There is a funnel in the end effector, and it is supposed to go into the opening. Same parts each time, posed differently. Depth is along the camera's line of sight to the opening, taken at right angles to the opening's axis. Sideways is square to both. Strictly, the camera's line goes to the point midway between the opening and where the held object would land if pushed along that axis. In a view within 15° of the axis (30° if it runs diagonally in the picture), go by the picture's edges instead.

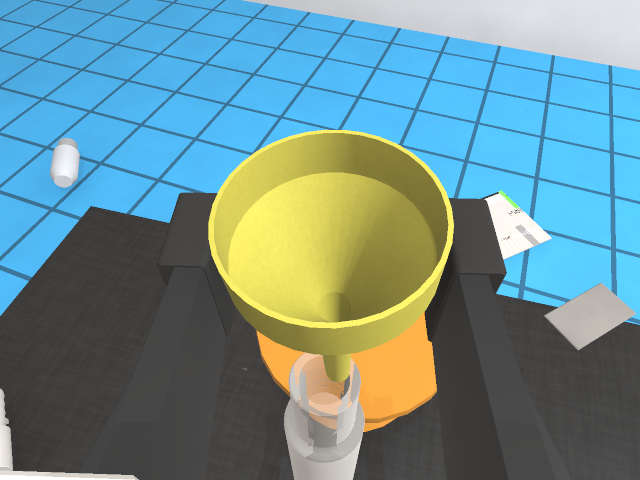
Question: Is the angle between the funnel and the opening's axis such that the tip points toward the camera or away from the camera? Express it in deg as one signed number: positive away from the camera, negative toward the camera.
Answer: 6
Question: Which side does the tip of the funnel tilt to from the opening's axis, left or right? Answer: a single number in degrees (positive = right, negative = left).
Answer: 2
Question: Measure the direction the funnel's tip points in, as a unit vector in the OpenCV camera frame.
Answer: [0.05, 0.55, 0.83]

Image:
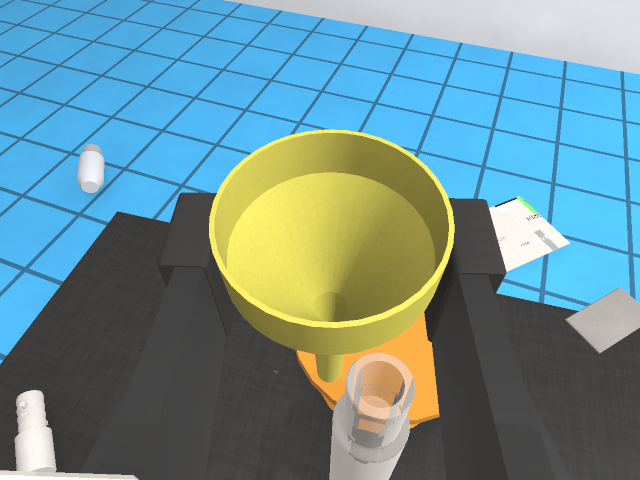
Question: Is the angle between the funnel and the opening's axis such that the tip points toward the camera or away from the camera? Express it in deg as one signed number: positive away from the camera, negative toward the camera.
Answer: 6
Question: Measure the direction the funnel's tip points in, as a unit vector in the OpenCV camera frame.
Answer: [0.01, 0.55, 0.83]

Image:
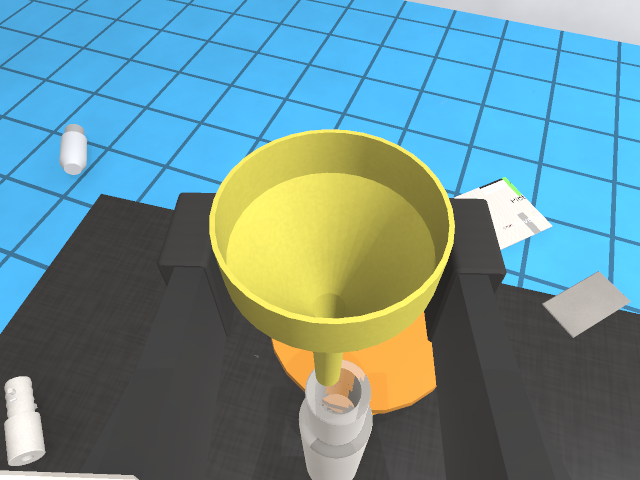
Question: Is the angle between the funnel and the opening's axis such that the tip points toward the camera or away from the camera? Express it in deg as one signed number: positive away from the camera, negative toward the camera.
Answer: 0
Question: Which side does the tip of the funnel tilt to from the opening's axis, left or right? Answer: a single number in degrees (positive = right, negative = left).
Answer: 0
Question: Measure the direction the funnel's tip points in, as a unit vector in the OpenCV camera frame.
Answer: [0.00, 0.57, 0.82]

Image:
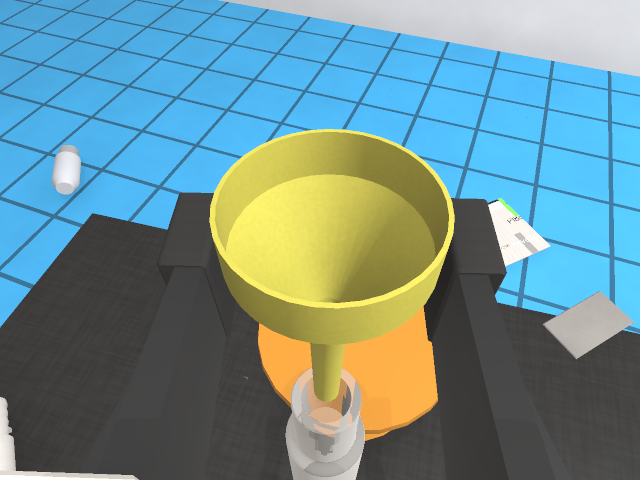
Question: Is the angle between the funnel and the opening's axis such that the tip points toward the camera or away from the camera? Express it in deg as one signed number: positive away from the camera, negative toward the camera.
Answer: 0
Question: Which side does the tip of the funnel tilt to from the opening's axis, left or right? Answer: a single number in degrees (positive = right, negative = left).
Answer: 0
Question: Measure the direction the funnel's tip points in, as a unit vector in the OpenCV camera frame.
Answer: [0.00, 0.63, 0.77]

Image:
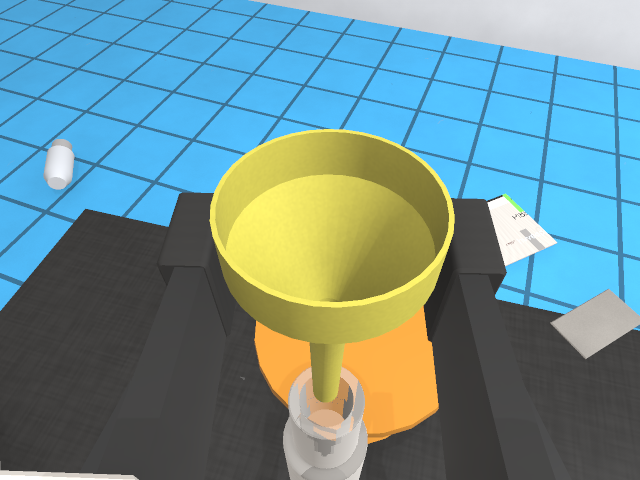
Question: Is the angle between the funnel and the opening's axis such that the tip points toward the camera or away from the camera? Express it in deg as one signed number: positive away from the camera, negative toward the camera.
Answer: 0
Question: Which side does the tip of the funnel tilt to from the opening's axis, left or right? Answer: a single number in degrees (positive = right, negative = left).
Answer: 0
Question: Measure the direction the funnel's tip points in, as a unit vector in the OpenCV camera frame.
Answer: [0.00, 0.64, 0.77]

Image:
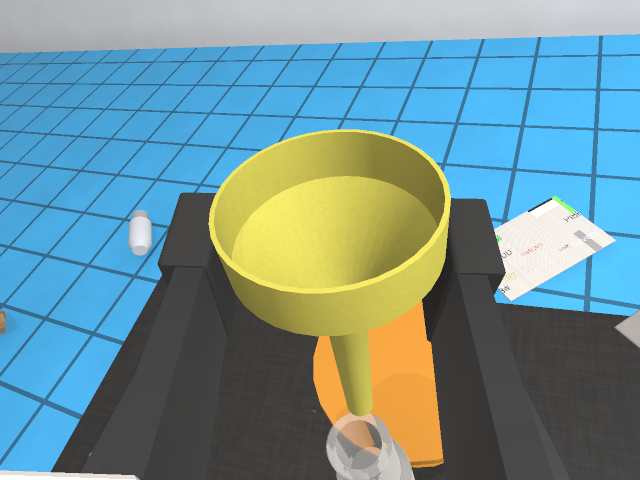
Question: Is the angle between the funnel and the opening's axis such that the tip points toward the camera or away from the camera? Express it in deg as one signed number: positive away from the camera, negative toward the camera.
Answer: -1
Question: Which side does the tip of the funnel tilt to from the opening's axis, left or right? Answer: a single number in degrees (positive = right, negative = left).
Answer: -6
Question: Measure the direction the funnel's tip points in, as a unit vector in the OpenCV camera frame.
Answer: [0.13, 0.68, 0.72]
